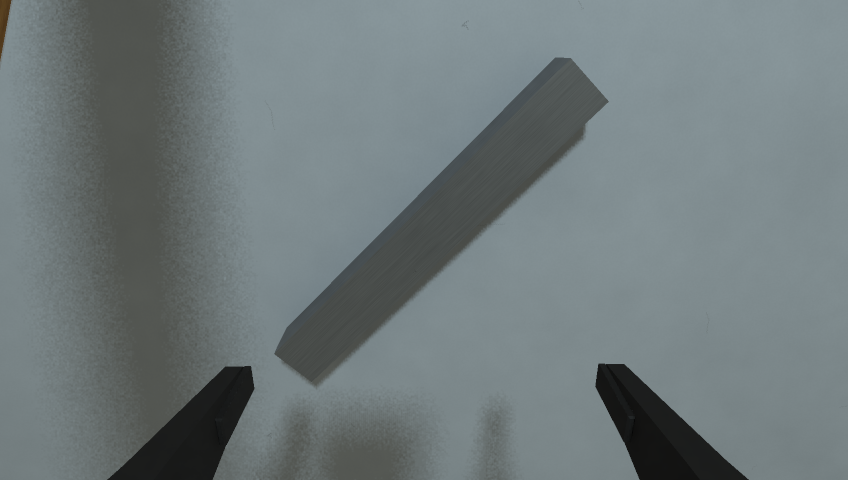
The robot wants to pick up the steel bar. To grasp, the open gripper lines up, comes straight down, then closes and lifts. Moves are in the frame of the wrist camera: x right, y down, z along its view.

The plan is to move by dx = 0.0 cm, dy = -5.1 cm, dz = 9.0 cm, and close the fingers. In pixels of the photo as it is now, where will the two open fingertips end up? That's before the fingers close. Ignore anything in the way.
(324, 202) and (524, 200)

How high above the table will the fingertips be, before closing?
1.2 cm

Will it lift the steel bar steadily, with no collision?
No

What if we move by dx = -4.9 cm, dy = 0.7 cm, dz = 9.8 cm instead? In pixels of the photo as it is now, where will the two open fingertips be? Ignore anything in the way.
(218, 331) and (411, 330)

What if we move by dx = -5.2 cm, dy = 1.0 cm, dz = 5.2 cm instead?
(156, 364) and (399, 362)

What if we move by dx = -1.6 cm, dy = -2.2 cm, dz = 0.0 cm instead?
(189, 289) and (532, 287)

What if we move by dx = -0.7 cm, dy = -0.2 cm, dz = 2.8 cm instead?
(261, 346) and (541, 344)

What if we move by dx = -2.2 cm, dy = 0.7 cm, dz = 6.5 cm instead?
(253, 348) and (479, 346)
